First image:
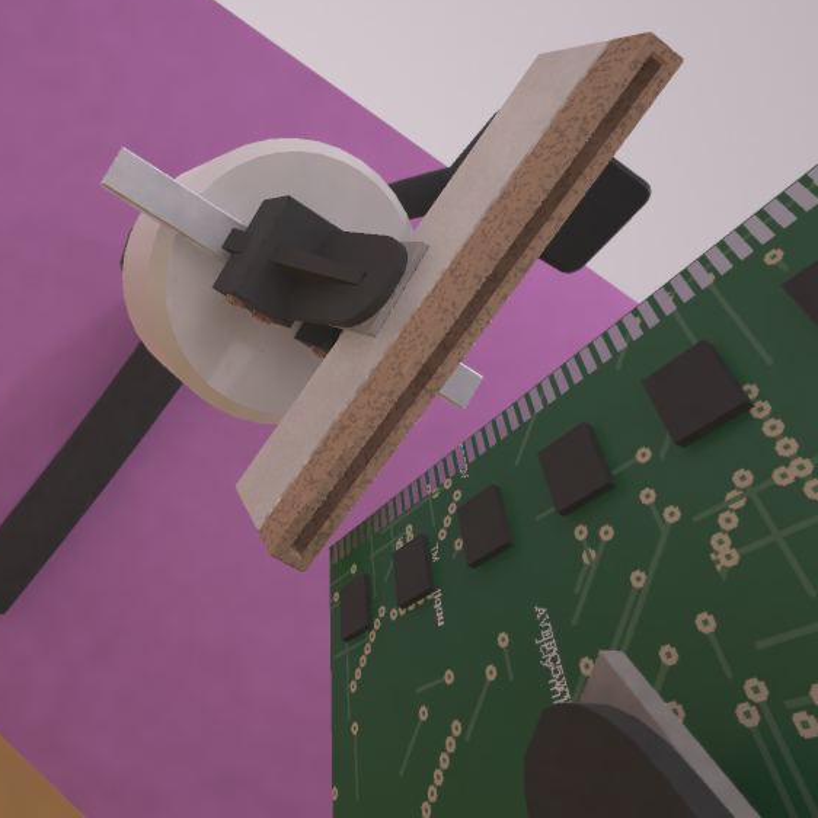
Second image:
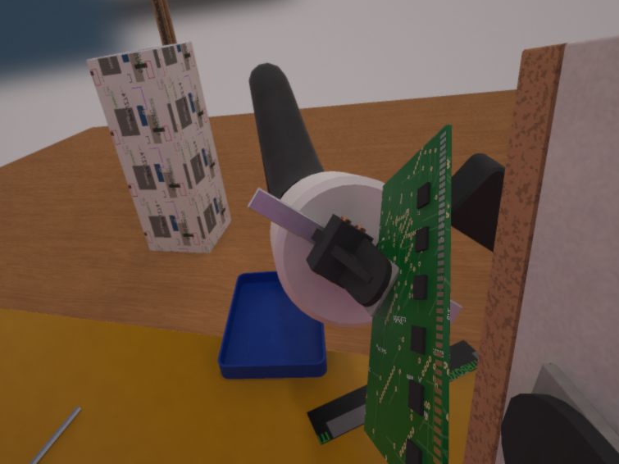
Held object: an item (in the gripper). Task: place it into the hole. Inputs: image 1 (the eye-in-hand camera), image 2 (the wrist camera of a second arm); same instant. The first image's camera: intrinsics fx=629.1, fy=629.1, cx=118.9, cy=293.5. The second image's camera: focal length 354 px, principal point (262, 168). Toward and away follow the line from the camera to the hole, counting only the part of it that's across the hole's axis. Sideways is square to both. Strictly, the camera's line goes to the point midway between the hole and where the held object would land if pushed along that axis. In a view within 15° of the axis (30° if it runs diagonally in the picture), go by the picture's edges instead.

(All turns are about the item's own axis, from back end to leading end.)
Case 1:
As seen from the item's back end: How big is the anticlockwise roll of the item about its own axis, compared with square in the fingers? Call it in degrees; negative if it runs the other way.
-17
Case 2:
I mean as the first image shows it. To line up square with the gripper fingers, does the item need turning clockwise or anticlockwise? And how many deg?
Anticlockwise, 17 deg
